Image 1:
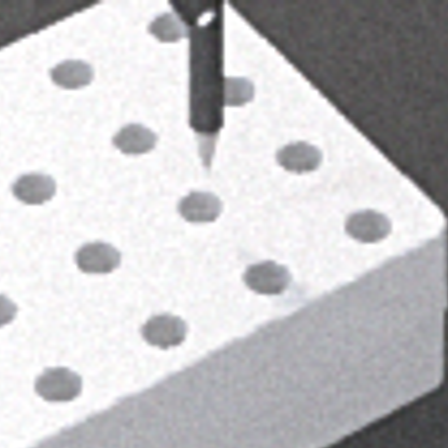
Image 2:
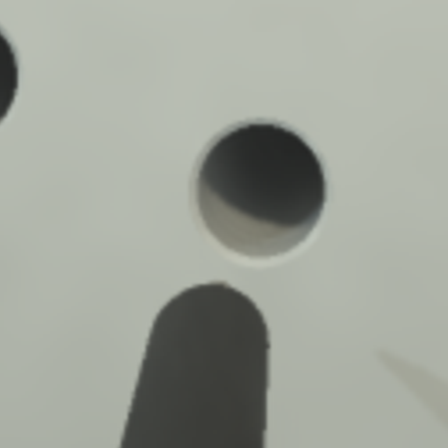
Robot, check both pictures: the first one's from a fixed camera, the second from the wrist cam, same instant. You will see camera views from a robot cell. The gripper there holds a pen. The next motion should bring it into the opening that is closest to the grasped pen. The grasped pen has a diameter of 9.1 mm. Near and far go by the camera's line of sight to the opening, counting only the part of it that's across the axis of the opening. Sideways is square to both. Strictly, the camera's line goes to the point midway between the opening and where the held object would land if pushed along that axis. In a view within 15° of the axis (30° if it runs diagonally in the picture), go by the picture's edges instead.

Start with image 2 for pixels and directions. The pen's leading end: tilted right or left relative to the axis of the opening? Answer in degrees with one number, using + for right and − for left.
-5

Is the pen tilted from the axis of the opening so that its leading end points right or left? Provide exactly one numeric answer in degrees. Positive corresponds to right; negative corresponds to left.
-5

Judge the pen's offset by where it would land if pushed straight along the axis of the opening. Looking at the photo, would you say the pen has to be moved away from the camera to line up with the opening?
No

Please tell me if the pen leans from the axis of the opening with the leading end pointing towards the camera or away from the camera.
Away

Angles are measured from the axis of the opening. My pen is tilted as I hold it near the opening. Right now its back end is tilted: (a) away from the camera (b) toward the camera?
b
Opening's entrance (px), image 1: [200, 205]
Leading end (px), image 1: [206, 178]
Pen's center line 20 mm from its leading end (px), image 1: [206, 110]
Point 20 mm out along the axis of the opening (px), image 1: [195, 144]
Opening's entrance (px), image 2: [260, 192]
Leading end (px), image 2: [218, 282]
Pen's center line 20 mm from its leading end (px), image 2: [206, 363]
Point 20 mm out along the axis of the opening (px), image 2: [230, 252]
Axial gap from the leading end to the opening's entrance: 13 mm
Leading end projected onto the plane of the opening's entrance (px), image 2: [238, 241]
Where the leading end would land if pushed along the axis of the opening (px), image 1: [209, 216]

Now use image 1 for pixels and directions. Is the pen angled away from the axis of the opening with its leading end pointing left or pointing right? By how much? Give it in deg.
4° left

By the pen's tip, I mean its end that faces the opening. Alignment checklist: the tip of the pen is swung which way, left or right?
left
